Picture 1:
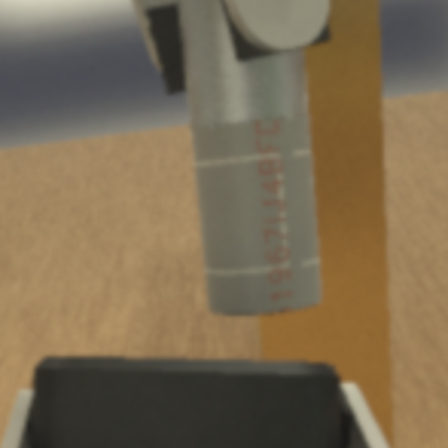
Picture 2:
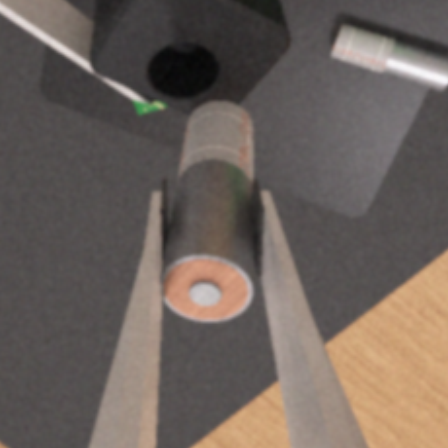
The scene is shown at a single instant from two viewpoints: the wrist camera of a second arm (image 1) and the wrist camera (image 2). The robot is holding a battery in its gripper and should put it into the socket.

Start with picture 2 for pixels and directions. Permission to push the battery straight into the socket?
Not yet. Swing the battery's rear end 6.7° right and 13.7° farther from the camera, pivoting on its tip. Shift the battery 9.8 mm left and 15.2 mm closer to the camera. Then guide it straight in.
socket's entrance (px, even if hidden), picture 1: (230, 363)
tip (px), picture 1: (265, 306)
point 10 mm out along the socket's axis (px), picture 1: (232, 303)
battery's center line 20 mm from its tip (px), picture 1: (255, 196)
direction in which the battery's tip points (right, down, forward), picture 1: [0.11, 0.98, 0.19]
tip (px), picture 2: (220, 129)
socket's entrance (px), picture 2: (183, 73)
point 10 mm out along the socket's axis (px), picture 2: (185, 93)
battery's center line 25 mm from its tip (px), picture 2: (216, 174)
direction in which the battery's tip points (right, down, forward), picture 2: [0.11, -0.55, 0.83]
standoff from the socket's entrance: 11.2 mm
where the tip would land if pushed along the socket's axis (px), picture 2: (217, 105)
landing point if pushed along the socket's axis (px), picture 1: (263, 366)
